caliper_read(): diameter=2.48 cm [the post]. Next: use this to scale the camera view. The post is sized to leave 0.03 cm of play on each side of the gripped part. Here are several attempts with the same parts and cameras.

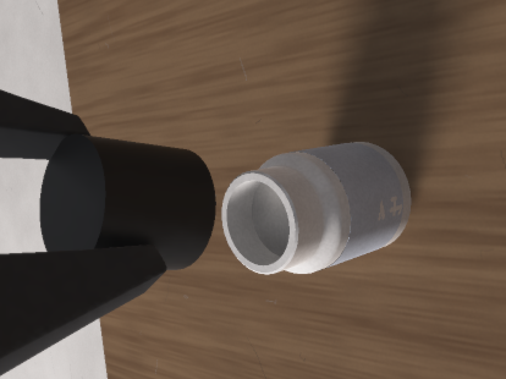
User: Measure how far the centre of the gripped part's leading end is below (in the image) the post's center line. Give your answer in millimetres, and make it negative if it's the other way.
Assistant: -7.4
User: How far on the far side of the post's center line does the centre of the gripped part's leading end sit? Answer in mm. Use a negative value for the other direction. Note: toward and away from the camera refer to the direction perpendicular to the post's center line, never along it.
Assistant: 9.9
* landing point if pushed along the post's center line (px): x=221, y=199

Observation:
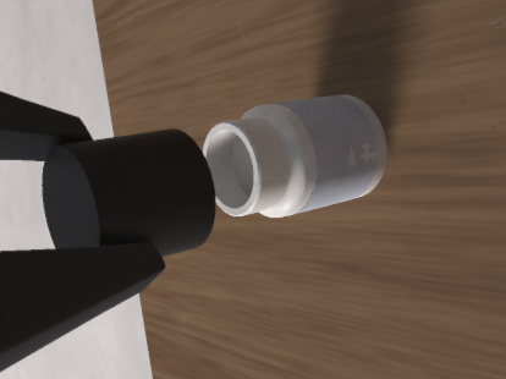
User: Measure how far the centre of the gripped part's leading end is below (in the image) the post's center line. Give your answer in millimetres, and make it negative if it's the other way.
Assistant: 2.4
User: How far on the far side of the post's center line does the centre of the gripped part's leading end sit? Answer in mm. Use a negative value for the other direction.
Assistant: -6.6
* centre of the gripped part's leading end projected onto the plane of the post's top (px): x=245, y=175

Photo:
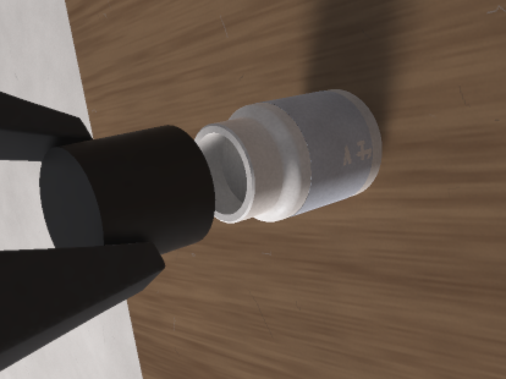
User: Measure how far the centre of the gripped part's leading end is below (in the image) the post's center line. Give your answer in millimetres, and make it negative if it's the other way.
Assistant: 0.0
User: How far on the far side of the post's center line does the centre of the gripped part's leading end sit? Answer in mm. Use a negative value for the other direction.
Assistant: -0.1
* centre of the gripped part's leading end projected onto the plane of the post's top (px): x=219, y=174
